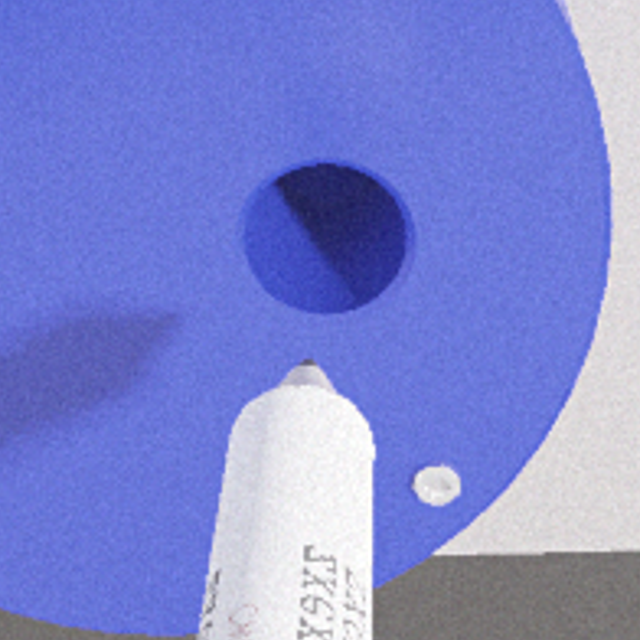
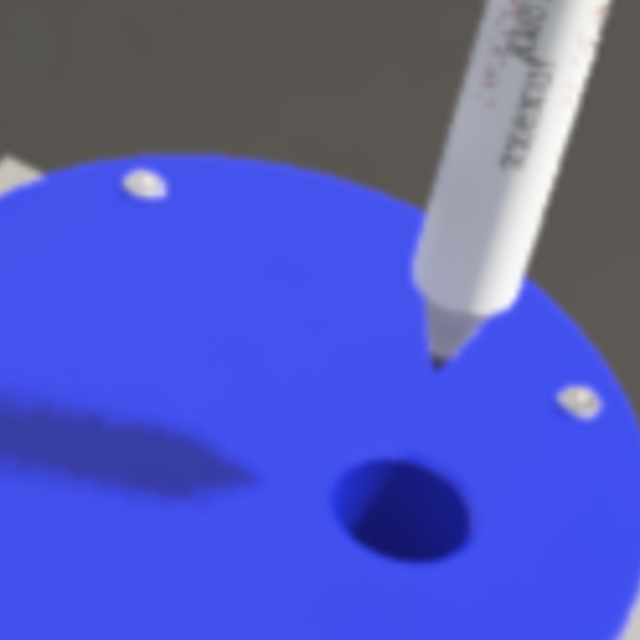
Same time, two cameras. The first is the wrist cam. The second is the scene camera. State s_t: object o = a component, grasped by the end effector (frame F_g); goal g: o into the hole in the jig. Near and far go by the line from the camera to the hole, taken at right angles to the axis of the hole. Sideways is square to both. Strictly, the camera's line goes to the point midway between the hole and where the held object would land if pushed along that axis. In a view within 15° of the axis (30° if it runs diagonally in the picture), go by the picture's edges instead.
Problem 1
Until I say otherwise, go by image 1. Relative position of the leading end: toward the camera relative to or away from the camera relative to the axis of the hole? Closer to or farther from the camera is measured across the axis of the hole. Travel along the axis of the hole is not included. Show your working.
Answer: Image 1: leading end at (308, 362), hole at (324, 244)
Image 2: leading end at (436, 369), hole at (402, 505)
Let g be the gap along the axis, d the offset away from image 1's camera, and s the offset to the right in image 1
s ≈ -0.6 mm
In image 1 it looks 11.5 mm out along the axis: 0.4 g + 0.92 d = 11.5
In image 2 it looks 17.6 mm out along the axis: 0.68 g - 0.68 d - 0.27 s = 17.6
Solving: g = 26.6 mm, d = 0.9 mm
Answer: Away

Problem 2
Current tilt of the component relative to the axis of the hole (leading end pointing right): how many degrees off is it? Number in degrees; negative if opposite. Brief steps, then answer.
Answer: Leading end at (308, 362)
30 mm back along its center line: (293, 532)
If it were straight, that would be at (293, 531)
The difference has a component of 0.2 px right
At about 12.22 px/mm, that's 0.2 / 12.22 = 0.0 mm
Its tail end leans asin(0.0 / 30) = 0° that way
Answer: 0

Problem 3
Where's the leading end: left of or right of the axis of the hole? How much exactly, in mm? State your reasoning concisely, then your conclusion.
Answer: Leading end at (308, 362), hole at (324, 244)
Gap along the axis ≈ 26.6 mm
Pushed straight in, it lands at (318, 252)
Its miss has a component of 5.4 px left
Scale that way ≈ 9.04 px/mm
Offset = 5.4 / 9.04 = 0.6 mm
Answer: 0.6 mm left
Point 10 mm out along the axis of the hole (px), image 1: (321, 282)
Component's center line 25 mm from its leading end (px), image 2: (478, 228)
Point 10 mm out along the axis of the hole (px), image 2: (418, 454)
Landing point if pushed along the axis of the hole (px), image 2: (394, 506)

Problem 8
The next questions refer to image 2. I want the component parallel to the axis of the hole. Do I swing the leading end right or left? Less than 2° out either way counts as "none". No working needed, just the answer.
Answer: none
